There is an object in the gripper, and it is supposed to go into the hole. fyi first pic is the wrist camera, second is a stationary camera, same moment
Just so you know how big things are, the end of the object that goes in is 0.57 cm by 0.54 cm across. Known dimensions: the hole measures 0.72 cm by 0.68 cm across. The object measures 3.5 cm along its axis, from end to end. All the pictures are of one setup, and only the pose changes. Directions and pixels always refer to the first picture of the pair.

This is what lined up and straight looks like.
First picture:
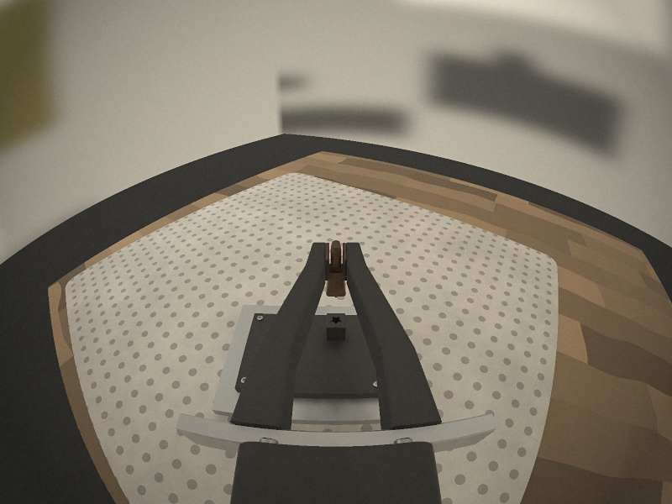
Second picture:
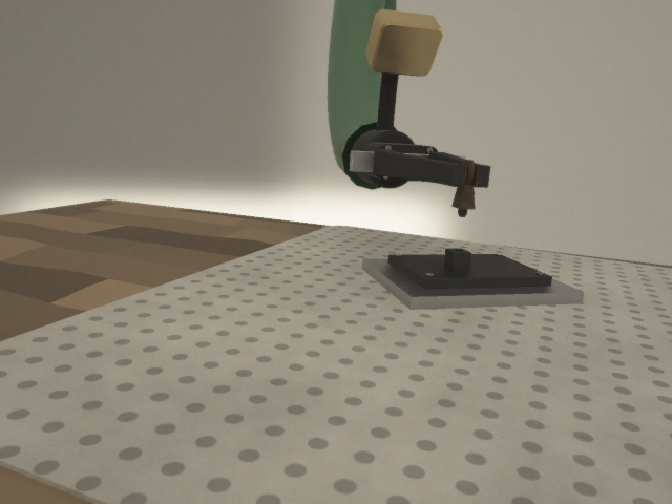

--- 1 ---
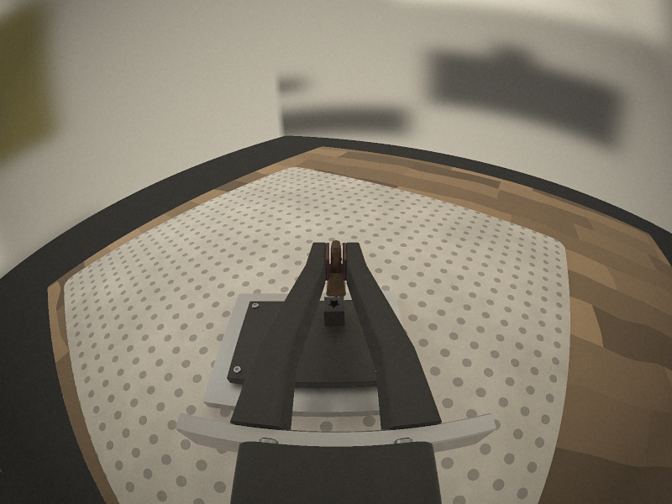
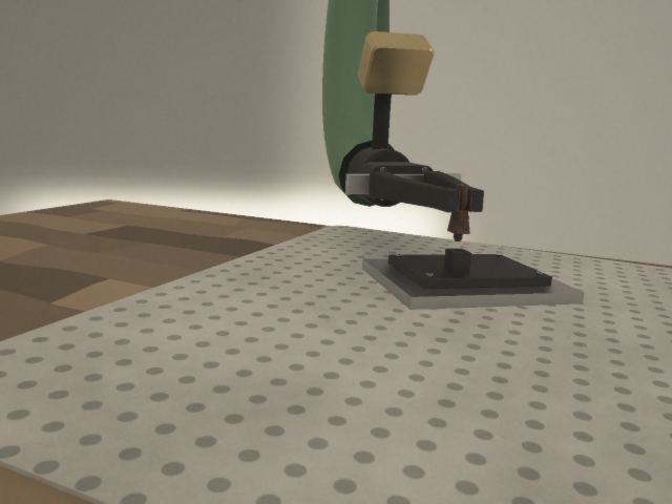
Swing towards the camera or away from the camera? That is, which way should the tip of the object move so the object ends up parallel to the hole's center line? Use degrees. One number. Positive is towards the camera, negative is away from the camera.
0
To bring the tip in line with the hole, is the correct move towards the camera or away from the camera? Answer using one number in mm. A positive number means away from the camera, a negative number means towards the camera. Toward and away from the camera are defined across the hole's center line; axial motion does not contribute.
0
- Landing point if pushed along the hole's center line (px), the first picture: (336, 303)

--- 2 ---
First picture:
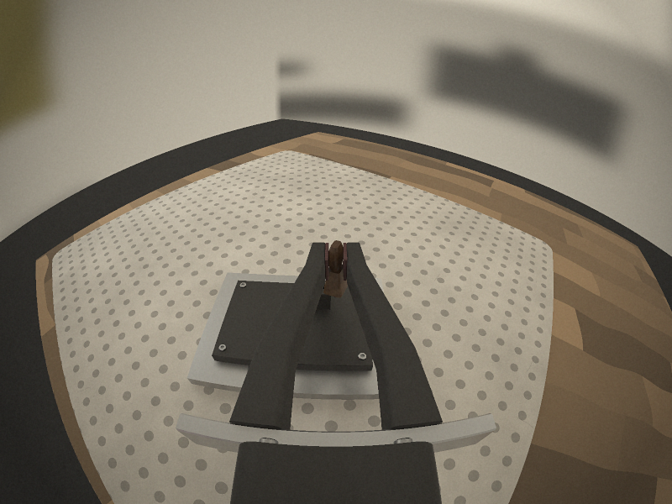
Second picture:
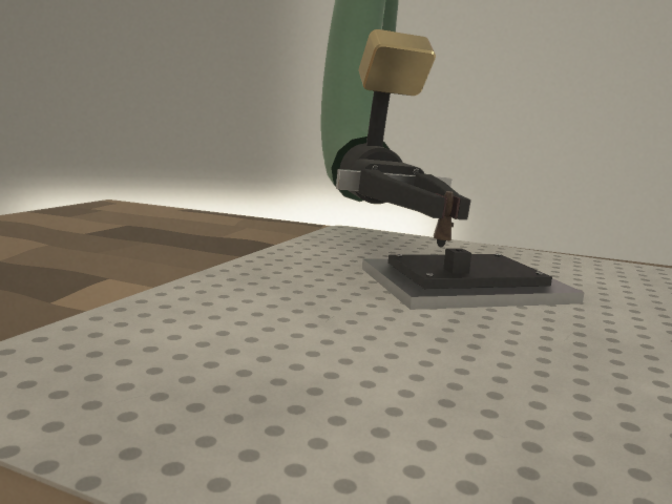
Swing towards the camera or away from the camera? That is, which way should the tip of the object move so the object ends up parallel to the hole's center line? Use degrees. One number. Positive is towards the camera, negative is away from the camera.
-3
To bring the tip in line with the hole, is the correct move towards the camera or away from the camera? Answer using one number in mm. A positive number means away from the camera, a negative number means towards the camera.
7
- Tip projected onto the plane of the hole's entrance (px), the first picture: (335, 296)
